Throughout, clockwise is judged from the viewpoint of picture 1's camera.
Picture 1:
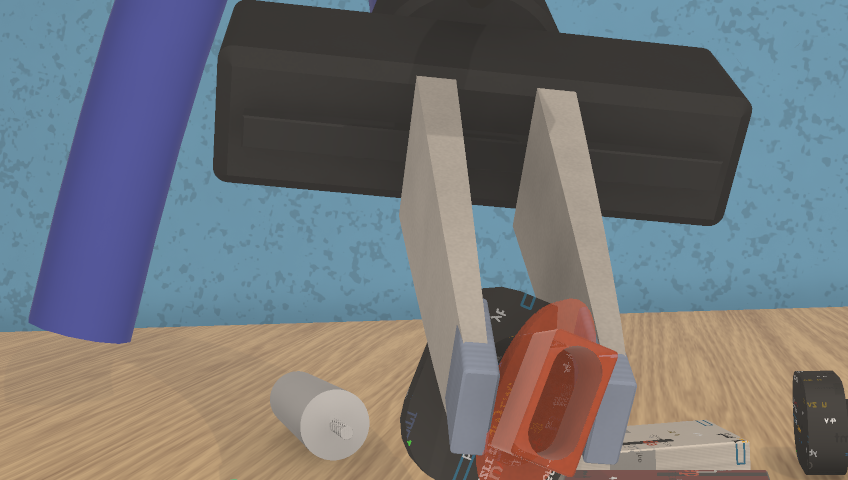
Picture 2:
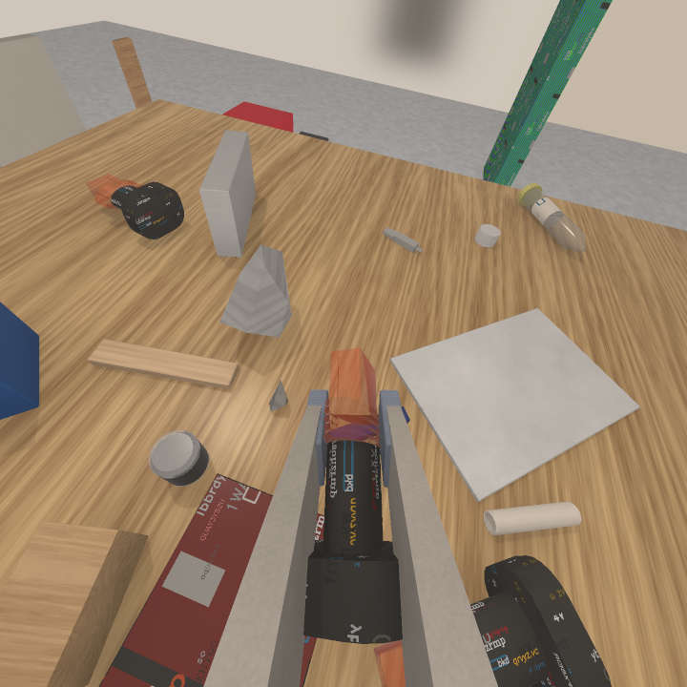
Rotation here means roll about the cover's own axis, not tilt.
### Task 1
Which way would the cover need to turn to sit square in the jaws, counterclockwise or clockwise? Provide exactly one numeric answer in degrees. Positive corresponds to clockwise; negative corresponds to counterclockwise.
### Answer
-17
